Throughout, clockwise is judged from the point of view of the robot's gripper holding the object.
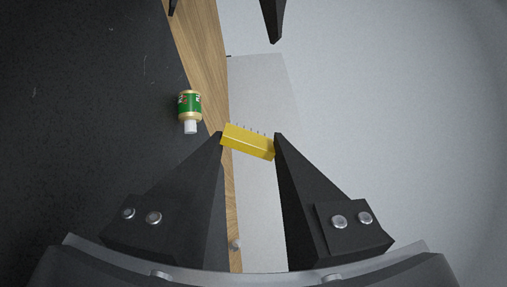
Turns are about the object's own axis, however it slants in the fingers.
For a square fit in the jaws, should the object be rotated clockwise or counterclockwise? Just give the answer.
counterclockwise
